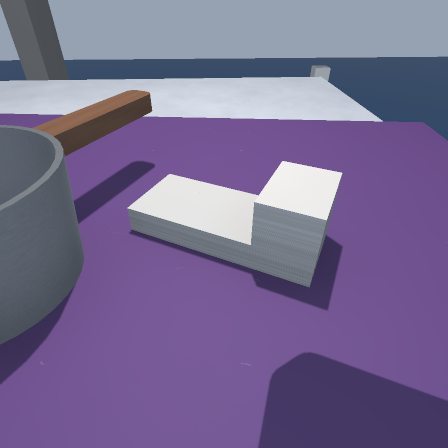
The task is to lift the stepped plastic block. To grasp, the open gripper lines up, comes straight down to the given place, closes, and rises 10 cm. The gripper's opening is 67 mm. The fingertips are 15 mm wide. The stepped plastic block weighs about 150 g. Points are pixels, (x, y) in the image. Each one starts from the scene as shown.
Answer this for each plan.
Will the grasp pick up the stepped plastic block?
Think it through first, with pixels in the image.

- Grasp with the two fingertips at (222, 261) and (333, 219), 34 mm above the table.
Way in: a finger hits the stepped plastic block at (328, 193).
Answer: No

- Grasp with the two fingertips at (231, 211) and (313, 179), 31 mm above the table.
Way in: clear.
The fingers overlap it by 16 mm from their tips.
They meet a corner or a slope.
That's too steep for friction to hold.
Answer: No

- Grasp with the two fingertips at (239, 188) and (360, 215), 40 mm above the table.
Way in: clear.
The fingers overlap it by 7 mm from their tips.
Width at the pads: 35 mm
Once gripped, the pads press on it head-on.
Weight: about 150 g
Center of mass: (248, 217), 30 mm horizontally from the middle of where it's gripped
The pads can hold that.
Answer: Yes

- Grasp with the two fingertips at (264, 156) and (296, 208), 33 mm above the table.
Way in: a finger hits the stepped plastic block at (288, 189).
Answer: No

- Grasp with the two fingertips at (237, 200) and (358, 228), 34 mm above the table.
Way in: clear.
The fingers overlap it by 13 mm from their tips.
Width at the pads: 35 mm
Once gripped, the pads press on it head-on.
Weight: about 150 g
Center of mass: (248, 217), 31 mm horizontally from the middle of where it's gripped
The pads can hold that.
Answer: Yes
